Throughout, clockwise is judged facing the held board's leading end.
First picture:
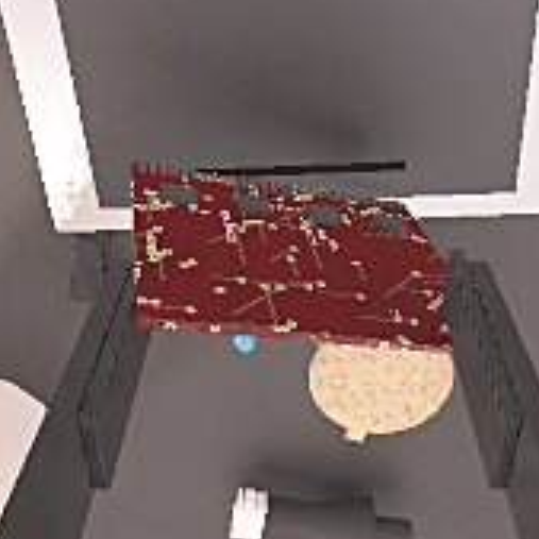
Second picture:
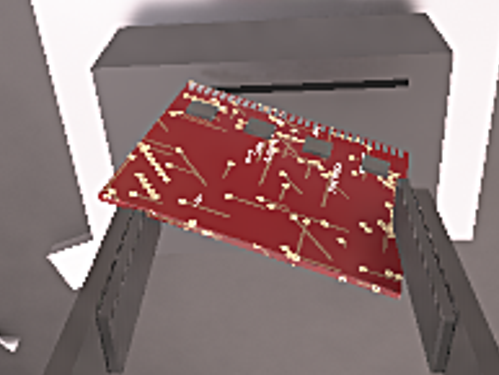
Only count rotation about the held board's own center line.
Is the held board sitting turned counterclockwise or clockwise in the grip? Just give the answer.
Counterclockwise
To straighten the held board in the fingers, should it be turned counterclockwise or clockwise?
Clockwise
